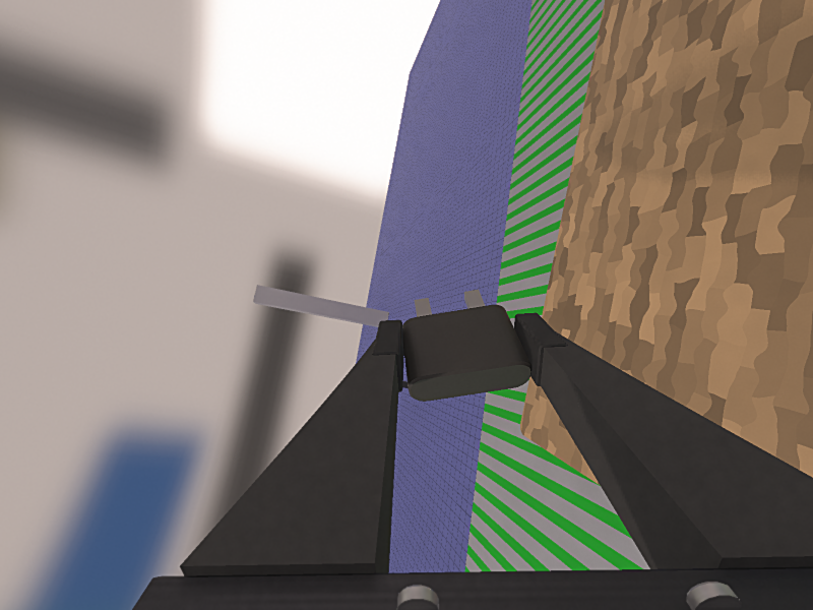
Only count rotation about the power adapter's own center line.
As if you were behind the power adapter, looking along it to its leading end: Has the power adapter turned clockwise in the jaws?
No
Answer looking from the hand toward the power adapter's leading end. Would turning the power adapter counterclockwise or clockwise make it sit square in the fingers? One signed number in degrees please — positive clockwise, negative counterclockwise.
4
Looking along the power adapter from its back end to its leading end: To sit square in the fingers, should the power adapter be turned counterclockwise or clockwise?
Clockwise
